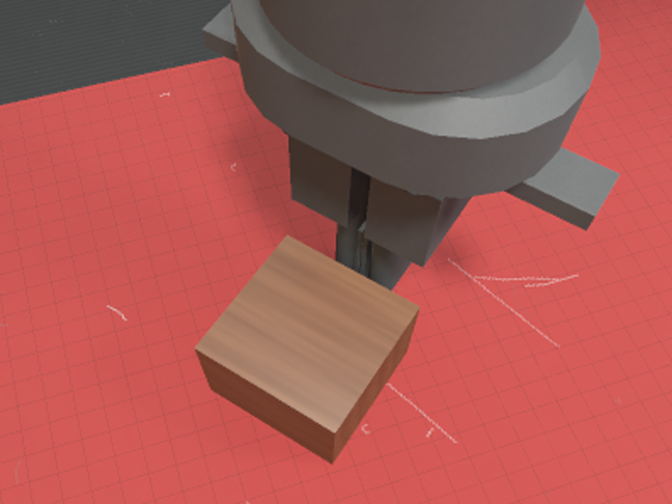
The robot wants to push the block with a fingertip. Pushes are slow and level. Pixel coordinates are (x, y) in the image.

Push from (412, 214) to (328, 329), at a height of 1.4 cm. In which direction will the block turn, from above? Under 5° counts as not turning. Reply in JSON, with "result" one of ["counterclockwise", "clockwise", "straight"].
{"result": "straight"}
